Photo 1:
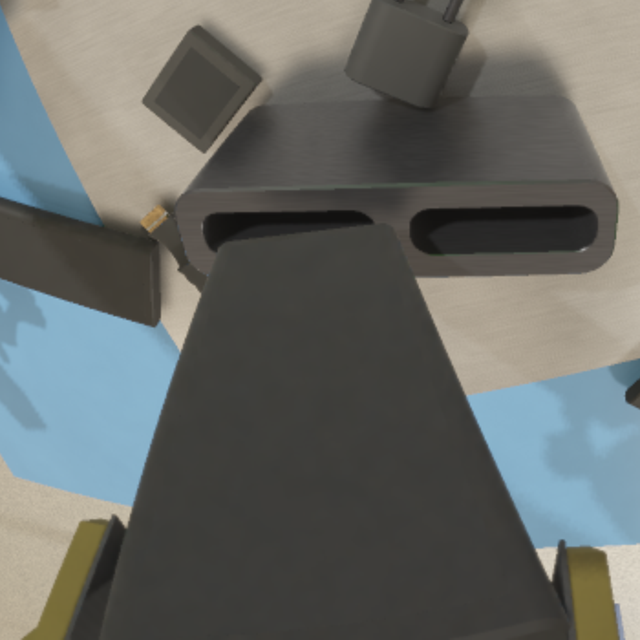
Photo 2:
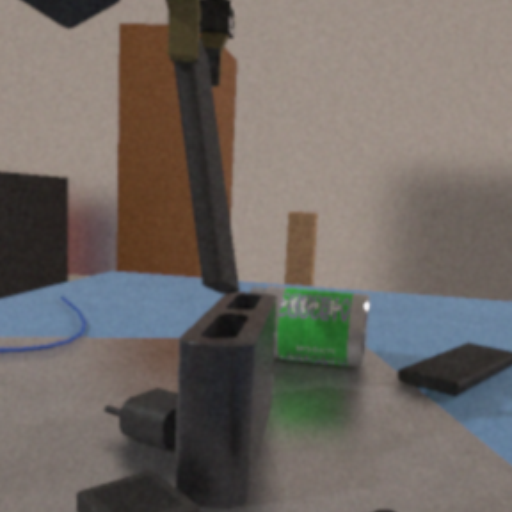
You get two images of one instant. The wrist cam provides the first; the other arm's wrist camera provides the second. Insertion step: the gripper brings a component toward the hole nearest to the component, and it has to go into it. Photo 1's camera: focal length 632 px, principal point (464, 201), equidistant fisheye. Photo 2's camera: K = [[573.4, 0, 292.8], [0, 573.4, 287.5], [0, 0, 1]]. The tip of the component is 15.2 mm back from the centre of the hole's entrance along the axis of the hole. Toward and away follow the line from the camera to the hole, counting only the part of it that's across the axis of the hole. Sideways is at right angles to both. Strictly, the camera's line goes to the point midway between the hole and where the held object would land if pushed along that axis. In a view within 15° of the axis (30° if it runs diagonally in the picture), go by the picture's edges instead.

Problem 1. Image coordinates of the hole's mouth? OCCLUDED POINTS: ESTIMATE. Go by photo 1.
(286, 234)
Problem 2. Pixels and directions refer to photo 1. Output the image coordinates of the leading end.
(307, 249)
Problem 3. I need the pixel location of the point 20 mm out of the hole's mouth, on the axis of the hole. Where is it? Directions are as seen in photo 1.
(269, 272)
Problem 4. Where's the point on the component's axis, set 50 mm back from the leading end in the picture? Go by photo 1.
(307, 332)
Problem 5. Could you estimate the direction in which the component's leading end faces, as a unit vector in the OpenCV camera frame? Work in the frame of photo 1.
[-0.23, -0.27, 0.93]
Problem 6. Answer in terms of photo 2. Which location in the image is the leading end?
(222, 289)
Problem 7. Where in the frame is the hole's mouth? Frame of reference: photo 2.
(226, 324)
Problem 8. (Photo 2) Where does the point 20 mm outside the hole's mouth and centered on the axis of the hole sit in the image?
(228, 283)
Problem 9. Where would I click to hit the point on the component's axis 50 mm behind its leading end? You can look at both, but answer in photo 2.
(209, 191)
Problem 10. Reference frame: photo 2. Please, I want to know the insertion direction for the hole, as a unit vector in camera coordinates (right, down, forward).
[-0.06, 0.99, 0.15]
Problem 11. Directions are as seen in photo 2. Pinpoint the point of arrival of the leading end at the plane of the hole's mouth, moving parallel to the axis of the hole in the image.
(221, 319)
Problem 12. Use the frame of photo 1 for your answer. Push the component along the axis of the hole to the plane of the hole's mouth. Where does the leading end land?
(317, 221)
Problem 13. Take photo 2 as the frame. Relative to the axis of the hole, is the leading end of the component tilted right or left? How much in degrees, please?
Right, 10 degrees
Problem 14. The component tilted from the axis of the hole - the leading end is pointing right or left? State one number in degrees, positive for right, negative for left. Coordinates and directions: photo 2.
10
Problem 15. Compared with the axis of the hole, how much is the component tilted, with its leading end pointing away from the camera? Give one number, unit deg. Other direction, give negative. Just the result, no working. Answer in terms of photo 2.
-16
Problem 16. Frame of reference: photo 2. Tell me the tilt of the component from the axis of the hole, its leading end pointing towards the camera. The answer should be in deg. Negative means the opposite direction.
16
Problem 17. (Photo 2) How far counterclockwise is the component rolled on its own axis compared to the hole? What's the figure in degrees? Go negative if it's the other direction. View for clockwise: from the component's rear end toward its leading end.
0
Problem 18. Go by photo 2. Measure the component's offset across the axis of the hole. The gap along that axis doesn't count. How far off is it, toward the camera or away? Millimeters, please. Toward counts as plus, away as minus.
-11 mm
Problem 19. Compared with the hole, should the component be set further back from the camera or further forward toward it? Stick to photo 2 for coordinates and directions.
Further forward
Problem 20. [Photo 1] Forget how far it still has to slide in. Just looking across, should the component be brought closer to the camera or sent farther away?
farther away
